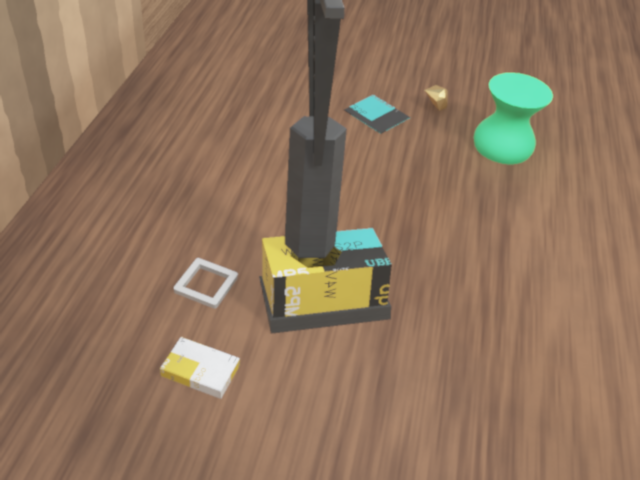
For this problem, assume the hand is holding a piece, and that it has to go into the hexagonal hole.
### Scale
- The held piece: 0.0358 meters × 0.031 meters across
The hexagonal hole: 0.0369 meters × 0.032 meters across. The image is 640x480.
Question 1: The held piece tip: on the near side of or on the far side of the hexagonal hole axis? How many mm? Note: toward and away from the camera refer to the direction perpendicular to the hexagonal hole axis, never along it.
far side, 7 mm

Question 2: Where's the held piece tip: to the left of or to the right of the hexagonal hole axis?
left

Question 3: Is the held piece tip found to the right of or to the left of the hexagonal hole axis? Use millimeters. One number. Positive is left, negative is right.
5

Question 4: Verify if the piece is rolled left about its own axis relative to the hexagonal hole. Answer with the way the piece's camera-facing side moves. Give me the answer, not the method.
yes

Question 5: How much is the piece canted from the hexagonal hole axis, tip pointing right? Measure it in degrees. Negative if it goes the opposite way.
-2

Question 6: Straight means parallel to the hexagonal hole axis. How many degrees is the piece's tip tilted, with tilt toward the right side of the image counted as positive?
-2°

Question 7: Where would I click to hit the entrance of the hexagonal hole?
(316, 253)

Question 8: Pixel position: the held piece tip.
(309, 245)

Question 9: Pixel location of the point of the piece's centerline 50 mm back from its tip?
(314, 183)

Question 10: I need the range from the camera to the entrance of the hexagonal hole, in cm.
48.7 cm

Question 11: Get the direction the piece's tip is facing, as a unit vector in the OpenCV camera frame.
[-0.07, 0.82, 0.58]

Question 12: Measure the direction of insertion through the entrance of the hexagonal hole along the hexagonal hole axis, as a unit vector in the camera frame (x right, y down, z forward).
[-0.04, 0.83, 0.55]

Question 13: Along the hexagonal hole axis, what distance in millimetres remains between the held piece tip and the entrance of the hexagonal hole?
2 mm

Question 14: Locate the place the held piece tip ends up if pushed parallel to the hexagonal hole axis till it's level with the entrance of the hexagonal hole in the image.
(309, 247)

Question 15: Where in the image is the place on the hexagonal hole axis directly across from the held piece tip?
(316, 251)
